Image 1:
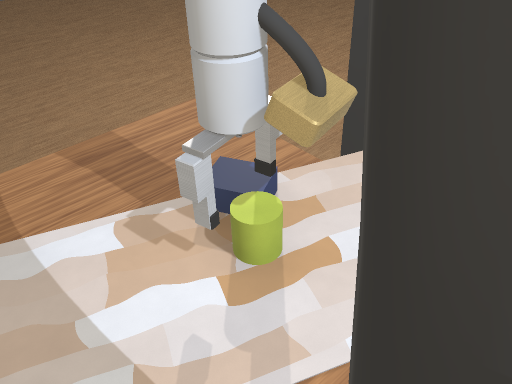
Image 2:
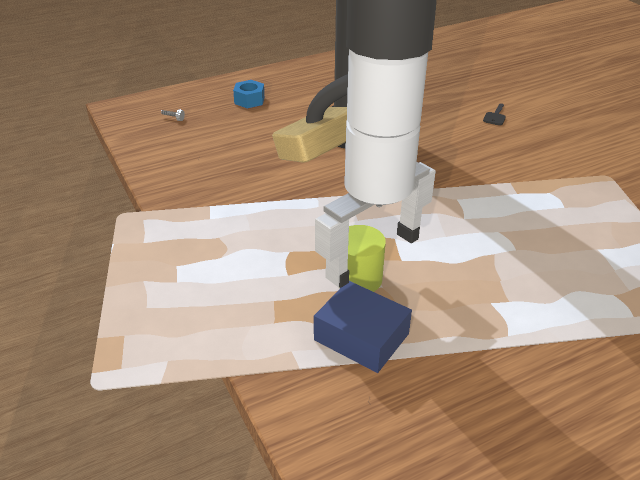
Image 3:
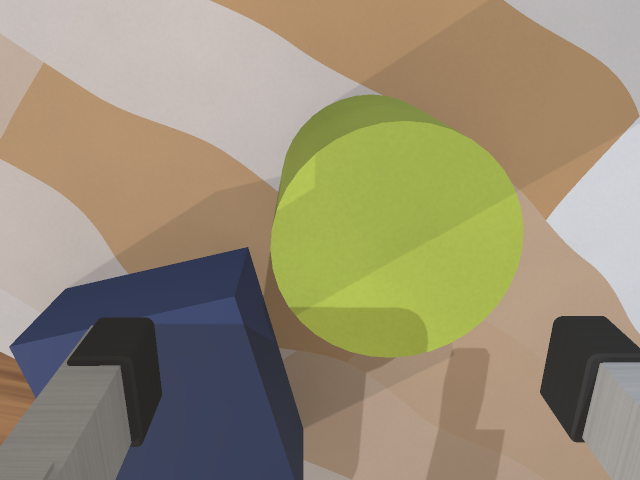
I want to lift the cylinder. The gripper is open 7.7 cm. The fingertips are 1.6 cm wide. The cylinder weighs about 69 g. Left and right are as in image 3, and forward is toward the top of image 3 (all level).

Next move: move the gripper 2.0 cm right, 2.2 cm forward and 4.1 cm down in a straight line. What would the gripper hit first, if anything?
The block
